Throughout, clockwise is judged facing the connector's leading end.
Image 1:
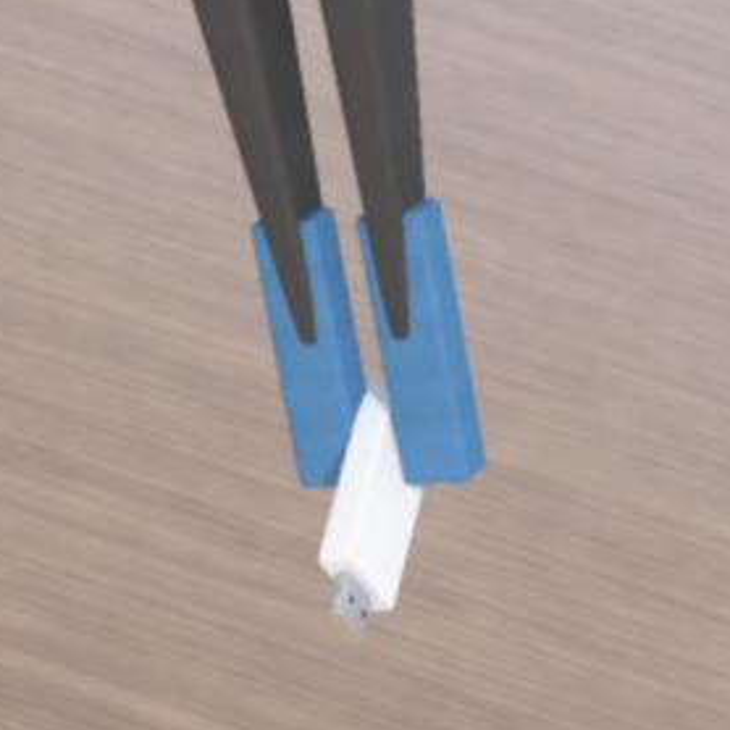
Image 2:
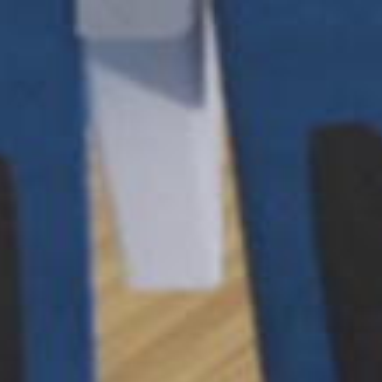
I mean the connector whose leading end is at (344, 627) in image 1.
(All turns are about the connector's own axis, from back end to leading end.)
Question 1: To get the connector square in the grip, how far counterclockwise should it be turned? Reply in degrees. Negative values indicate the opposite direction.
-4

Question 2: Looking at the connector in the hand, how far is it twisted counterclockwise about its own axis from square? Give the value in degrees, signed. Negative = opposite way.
4
